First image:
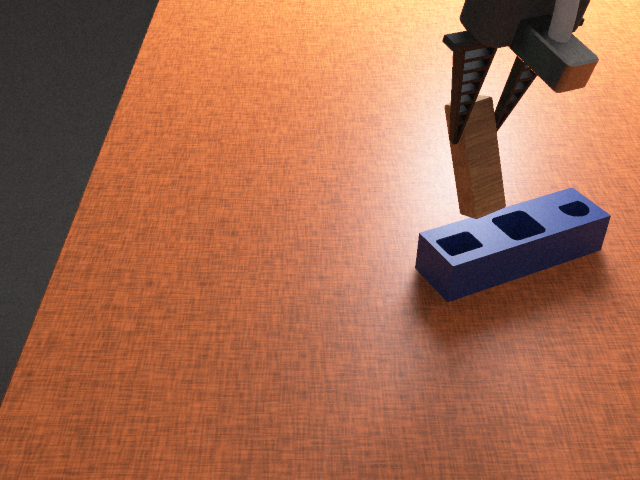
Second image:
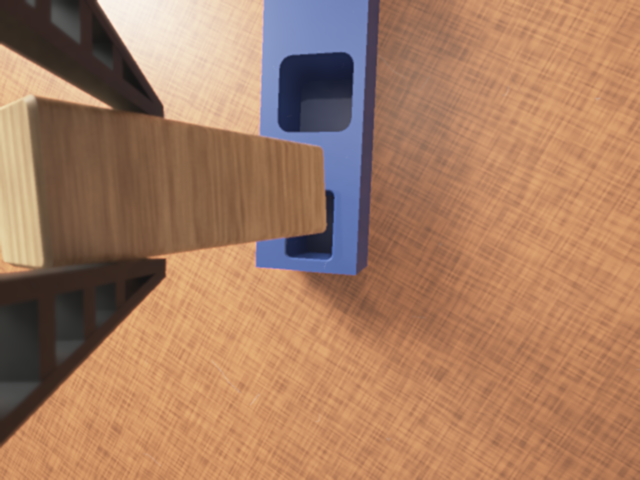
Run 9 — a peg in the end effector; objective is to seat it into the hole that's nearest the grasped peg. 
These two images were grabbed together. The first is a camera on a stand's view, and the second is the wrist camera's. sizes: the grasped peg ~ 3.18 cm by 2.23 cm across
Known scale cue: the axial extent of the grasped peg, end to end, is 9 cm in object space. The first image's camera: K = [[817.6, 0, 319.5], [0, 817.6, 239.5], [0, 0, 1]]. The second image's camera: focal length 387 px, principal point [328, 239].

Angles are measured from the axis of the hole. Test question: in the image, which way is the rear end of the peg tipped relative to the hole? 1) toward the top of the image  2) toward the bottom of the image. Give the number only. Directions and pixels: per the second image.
2
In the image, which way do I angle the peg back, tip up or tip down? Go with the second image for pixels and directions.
Tip down
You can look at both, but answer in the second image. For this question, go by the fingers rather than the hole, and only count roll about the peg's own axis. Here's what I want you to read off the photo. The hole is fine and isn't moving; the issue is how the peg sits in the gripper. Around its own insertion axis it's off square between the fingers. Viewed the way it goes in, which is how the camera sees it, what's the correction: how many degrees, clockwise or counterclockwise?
2 degrees counterclockwise
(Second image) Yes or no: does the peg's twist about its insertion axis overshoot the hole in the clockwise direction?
No
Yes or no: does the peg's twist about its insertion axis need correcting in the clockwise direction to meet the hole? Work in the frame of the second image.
Yes
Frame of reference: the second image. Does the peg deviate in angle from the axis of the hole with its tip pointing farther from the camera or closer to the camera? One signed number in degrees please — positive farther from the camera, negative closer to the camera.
-19
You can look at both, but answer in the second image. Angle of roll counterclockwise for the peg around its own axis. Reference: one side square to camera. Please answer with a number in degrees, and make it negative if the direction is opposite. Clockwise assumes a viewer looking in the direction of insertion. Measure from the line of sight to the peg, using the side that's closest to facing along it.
3
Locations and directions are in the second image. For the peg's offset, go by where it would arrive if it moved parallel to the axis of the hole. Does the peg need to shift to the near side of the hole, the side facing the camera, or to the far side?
far
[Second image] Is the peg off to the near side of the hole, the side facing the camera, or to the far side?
near
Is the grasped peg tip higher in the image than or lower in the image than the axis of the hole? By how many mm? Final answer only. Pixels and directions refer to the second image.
Higher, 14 mm
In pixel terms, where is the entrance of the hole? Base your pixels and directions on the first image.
[459, 243]
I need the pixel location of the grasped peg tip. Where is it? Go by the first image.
[483, 210]
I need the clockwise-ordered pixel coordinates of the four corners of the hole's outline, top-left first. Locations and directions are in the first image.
[435, 240], [467, 231], [483, 245], [451, 256]
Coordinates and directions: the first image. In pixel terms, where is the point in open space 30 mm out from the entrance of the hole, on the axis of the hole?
[464, 213]
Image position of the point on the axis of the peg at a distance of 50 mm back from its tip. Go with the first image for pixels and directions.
[474, 151]
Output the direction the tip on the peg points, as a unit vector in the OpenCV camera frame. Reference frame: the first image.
[0.20, 0.92, 0.35]
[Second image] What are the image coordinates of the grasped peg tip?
[302, 190]
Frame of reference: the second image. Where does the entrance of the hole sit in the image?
[309, 224]
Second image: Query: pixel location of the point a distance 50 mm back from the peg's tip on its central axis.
[192, 189]
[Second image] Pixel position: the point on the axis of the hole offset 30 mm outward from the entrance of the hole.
[287, 225]
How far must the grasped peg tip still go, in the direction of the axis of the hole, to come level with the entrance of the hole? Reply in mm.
32 mm
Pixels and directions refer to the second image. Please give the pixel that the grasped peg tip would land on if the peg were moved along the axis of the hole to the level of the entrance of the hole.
[323, 196]
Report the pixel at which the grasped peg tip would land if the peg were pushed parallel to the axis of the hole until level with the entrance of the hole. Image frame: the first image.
[477, 243]
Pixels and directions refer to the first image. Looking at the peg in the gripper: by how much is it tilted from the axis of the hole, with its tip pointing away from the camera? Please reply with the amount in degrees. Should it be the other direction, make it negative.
-12
